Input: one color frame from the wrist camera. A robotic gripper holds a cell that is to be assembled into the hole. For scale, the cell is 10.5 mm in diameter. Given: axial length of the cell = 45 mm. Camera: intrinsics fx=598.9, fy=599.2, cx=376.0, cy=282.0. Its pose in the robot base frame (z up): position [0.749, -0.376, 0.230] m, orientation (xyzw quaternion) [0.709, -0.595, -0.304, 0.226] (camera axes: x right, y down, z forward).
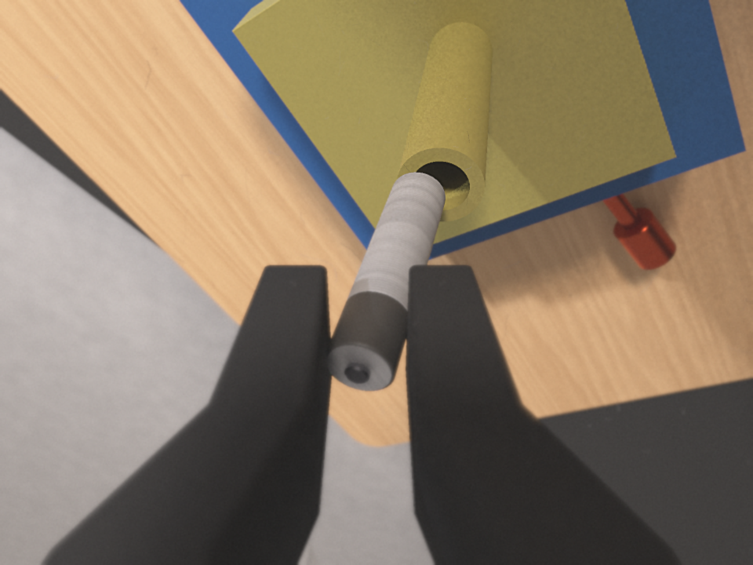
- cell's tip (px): (418,194)
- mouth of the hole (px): (440,186)
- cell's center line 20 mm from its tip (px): (396,260)
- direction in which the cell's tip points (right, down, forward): [0.24, -0.66, 0.71]
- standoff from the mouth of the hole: 4 mm
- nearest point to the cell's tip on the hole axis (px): (438,197)
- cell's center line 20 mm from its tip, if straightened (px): (405,263)
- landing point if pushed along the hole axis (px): (420,183)
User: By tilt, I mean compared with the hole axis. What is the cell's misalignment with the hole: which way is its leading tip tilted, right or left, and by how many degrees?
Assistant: Right, 5 degrees
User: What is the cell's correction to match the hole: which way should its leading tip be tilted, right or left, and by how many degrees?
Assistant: Left, 5 degrees
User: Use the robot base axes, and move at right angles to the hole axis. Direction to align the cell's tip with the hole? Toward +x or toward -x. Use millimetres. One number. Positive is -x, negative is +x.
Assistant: 0
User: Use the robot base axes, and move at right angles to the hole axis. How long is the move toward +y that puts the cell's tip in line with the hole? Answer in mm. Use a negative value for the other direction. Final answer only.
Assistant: -4
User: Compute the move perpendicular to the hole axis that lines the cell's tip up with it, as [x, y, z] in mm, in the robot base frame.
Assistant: [0.2, -3.8, 0.0]
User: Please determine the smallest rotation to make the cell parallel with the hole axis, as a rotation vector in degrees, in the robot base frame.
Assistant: [5, 0, 0]
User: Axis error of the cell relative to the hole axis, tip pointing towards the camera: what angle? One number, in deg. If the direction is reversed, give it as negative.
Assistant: 0
